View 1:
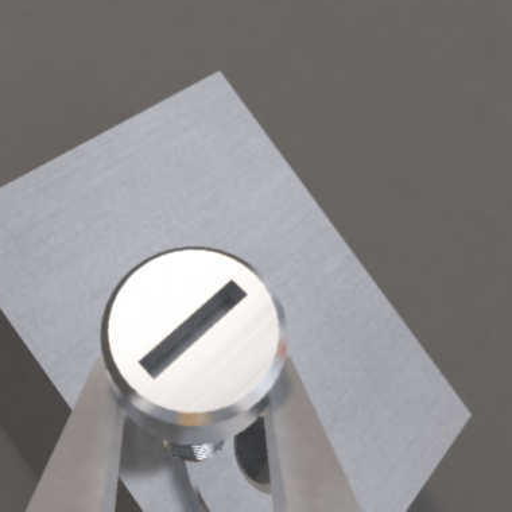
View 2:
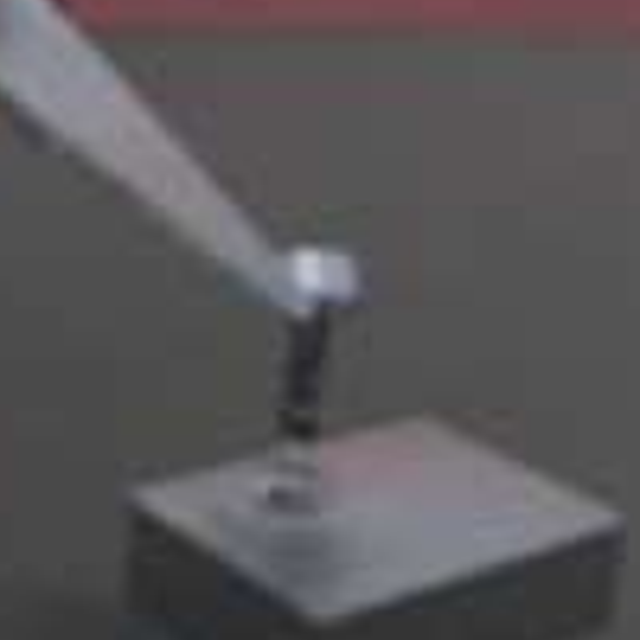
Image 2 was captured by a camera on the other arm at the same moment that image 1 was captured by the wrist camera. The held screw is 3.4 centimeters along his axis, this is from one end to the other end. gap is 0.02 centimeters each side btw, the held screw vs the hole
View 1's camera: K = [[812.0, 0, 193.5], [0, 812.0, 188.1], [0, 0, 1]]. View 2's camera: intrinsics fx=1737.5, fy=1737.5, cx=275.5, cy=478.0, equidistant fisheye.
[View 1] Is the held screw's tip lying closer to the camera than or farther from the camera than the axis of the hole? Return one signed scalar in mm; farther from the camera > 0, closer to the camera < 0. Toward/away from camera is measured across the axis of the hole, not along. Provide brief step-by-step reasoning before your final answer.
View 1: leading end at (194, 429), hole at (270, 448)
View 2: leading end at (298, 451), hole at (286, 489)
Let g be the gap along the axis, d the offset away from view 1's camera, and s the offset downward in view 1
s ≈ -4.8 mm
In view 1 it looks -8.0 mm out along the axis: 0.6 g + 0.8 d + 0.03 s = -8.0
In view 2 it looks 6.8 mm out along the axis: 0.91 g - 0.4 d - 0.11 s = 6.8
Solving: g = 1.9 mm, d = -11.3 mm
Answer: -11.3
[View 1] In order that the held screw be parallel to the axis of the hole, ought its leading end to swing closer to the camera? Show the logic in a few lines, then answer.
Leading end at (194, 429)
30 mm back along its center line: (194, 344)
If it were straight, that would be at (365, 366)
The difference has a component of 125.1 px closer to the camera
At about 8.94 px/mm, that's 125.1 / 8.94 = 14.0 mm
Its back end leans asin(14.0 / 30) = 28° that way, so its leading end points farther from the camera
Answer: yes
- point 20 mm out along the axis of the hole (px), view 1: (379, 417)
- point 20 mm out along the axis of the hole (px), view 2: (291, 377)
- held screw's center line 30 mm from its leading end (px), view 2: (317, 283)
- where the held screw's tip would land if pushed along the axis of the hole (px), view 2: (297, 461)
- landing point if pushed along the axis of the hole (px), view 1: (185, 432)
